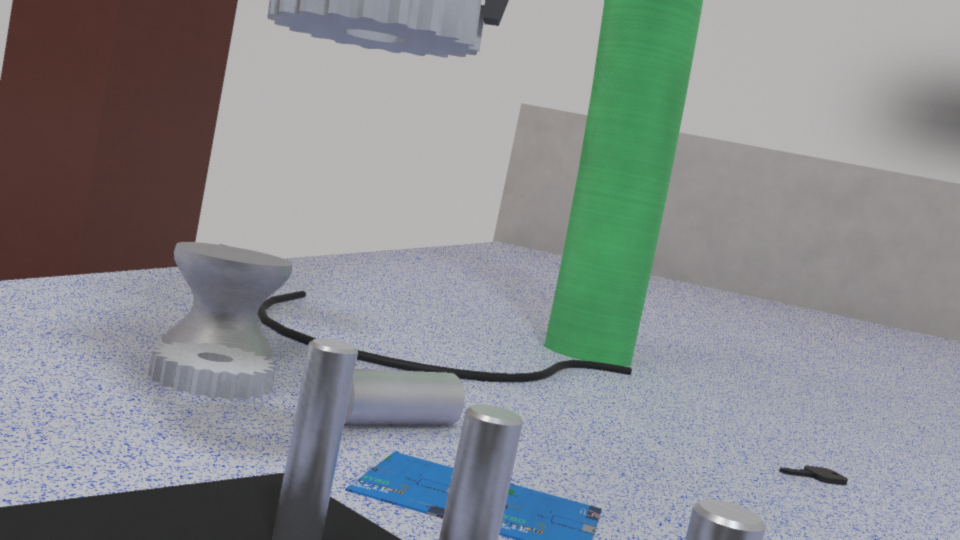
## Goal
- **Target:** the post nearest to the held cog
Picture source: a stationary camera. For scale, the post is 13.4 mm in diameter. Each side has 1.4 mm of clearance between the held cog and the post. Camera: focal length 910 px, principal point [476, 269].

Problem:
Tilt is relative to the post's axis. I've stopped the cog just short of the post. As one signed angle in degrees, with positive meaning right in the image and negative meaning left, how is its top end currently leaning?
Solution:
-3°
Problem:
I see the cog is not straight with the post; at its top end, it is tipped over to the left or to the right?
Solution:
It is tipped to the left.
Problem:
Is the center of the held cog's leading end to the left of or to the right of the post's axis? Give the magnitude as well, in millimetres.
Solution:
4.8 mm left
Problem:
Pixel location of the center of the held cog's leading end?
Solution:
[374, 36]
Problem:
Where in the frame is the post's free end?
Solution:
[334, 343]
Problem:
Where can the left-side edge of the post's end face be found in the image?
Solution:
[313, 340]
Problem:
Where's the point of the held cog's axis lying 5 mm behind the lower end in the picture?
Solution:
[377, 16]
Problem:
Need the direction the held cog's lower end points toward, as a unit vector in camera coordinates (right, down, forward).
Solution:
[-0.14, 0.99, 0.09]
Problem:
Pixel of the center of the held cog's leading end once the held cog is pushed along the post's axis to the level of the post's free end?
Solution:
[316, 340]
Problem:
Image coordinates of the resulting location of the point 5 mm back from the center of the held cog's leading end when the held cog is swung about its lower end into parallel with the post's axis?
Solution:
[378, 17]
